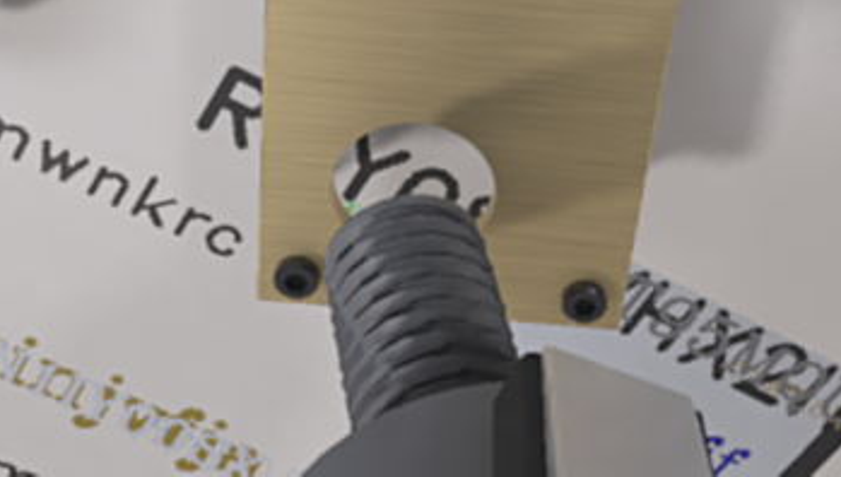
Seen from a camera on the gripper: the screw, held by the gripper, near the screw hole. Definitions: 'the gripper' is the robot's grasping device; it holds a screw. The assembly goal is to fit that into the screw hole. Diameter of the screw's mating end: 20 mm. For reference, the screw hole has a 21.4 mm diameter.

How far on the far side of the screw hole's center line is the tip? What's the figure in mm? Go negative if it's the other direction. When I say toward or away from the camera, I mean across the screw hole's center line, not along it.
+1.5

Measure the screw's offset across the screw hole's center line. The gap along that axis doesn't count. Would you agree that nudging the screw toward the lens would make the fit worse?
No

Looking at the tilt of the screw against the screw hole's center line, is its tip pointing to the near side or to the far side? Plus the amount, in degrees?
6 deg to the near side

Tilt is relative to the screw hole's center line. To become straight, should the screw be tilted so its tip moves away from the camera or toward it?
It should be tilted so its tip moves away from the camera.

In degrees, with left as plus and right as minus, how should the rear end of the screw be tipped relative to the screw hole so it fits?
+14°

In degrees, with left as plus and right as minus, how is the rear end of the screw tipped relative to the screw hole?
-14°

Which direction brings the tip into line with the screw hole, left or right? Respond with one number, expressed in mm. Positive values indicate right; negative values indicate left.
+0.6

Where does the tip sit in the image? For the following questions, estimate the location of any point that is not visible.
(402, 249)

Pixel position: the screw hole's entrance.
(412, 192)

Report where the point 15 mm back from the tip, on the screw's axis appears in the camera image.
(426, 349)

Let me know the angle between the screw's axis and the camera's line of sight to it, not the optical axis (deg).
47

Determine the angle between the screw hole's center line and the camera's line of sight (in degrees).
37

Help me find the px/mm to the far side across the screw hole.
6.3

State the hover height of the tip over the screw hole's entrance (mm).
9.4

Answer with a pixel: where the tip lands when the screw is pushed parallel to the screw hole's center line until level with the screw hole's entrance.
(407, 201)
